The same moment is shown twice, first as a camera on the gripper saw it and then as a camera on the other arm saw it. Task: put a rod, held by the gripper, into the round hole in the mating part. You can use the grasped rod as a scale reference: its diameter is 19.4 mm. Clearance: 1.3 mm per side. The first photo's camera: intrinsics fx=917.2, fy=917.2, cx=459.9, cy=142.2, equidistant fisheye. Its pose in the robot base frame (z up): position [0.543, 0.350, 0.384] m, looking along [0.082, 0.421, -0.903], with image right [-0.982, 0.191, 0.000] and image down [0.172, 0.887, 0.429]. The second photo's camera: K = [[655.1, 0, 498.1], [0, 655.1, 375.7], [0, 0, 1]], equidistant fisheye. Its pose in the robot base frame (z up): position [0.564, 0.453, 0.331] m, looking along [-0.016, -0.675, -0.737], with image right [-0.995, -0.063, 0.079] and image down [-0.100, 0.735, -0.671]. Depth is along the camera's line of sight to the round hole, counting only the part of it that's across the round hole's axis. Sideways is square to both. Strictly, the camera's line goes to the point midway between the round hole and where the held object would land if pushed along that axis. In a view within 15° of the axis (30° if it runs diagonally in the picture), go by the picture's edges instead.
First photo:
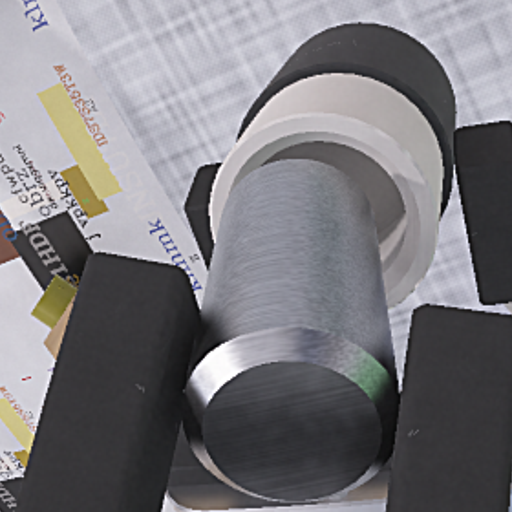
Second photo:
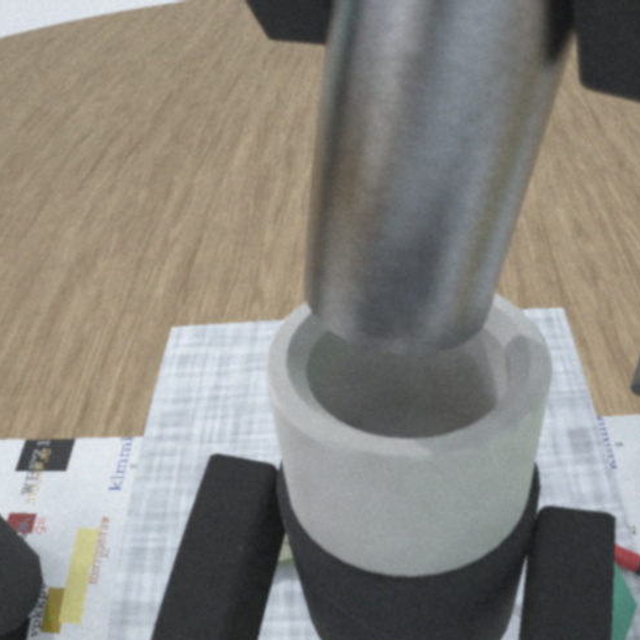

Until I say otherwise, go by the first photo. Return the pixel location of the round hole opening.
(321, 225)

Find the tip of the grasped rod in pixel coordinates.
(298, 225)

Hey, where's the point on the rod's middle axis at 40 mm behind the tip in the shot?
(292, 419)

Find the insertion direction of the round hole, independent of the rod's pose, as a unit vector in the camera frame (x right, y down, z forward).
[0.01, -0.32, 0.95]

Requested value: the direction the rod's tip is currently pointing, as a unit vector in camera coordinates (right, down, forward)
[-0.14, -0.34, 0.93]

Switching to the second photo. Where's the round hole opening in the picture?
(408, 349)

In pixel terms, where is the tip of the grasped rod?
(395, 303)

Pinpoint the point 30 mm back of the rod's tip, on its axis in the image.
(453, 19)

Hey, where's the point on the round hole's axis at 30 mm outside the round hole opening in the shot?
(417, 63)

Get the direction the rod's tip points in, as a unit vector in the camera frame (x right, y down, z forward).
[-0.24, 0.69, 0.68]

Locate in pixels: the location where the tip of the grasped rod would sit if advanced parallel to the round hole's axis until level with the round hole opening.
(395, 334)

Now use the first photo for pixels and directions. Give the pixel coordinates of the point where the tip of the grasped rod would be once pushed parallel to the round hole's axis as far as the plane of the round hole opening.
(303, 212)

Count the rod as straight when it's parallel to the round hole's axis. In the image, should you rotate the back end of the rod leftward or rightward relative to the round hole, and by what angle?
Leftward, 9°

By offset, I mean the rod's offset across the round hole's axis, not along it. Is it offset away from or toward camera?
Toward

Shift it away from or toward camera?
Away

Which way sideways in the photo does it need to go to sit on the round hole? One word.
right
